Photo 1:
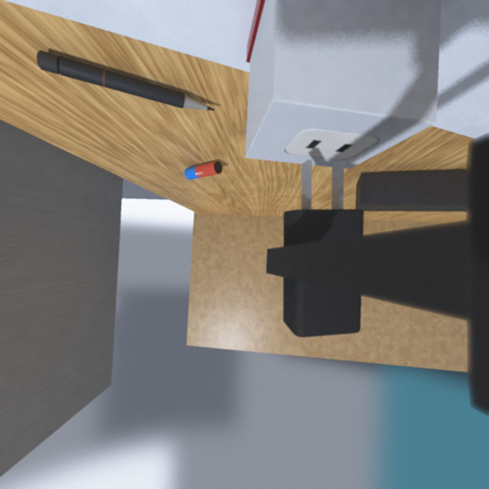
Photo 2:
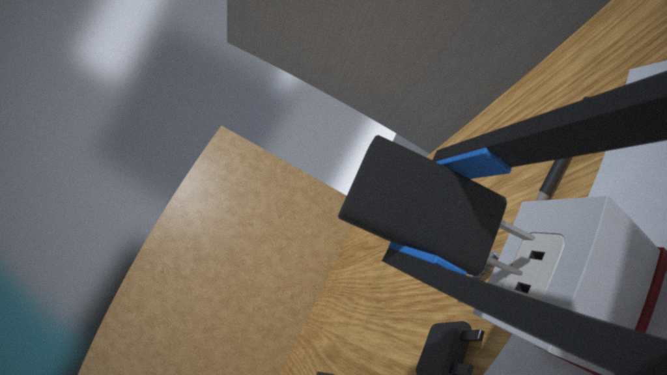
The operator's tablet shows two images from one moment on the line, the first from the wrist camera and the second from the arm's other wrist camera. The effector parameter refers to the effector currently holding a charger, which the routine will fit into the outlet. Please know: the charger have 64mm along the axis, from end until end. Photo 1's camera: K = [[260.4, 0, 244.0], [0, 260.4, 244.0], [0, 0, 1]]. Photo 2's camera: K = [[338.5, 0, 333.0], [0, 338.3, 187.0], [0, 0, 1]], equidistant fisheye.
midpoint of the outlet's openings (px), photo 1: (328, 146)
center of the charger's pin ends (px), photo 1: (322, 162)
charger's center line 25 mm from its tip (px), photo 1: (321, 227)
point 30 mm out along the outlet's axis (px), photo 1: (325, 223)
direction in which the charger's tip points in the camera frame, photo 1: [-0.01, -1.00, -0.08]
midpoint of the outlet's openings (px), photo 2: (529, 271)
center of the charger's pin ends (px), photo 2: (524, 255)
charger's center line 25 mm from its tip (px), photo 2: (466, 228)
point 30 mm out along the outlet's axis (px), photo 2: (469, 235)
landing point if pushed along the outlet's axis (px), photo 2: (536, 263)
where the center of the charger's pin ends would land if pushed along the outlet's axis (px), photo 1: (323, 143)
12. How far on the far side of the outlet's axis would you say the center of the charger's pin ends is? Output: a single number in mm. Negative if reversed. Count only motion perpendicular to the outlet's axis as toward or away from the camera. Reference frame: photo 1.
-3.2
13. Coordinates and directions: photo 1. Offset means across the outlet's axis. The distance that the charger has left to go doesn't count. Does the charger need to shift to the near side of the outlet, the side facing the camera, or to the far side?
far
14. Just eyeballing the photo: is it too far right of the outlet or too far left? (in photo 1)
It's too far left.
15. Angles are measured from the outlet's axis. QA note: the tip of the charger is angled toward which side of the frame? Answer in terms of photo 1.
Left
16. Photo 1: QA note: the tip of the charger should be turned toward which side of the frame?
Right
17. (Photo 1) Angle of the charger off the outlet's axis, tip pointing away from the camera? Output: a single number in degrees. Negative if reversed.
-6
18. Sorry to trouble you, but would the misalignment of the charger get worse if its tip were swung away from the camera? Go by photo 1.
No
